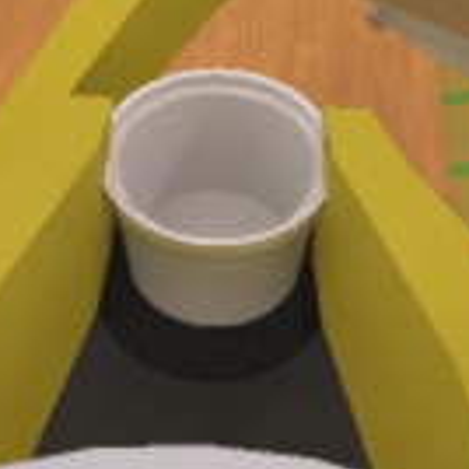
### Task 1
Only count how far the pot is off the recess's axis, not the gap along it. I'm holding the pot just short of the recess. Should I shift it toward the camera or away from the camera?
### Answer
I should shift it toward the camera.
